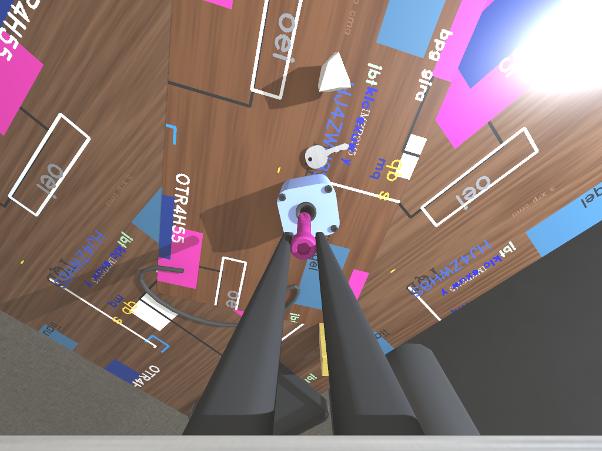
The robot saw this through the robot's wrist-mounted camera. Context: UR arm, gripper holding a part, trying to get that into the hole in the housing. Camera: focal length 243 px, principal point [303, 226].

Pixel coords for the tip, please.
[304, 217]
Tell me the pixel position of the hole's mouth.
[306, 213]
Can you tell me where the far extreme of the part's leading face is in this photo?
[304, 223]
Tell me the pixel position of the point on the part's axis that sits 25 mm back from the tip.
[303, 230]
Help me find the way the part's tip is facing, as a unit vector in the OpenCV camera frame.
[0.01, -0.39, 0.92]
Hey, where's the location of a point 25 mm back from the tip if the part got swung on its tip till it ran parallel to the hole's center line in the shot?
[304, 230]
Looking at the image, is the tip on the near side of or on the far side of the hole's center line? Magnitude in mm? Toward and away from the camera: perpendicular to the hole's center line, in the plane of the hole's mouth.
0.8 mm to the near side
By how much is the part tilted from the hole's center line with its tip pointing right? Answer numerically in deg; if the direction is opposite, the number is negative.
0.8
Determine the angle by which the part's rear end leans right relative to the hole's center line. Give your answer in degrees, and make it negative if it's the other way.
-0.8
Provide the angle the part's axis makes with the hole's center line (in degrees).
1.4
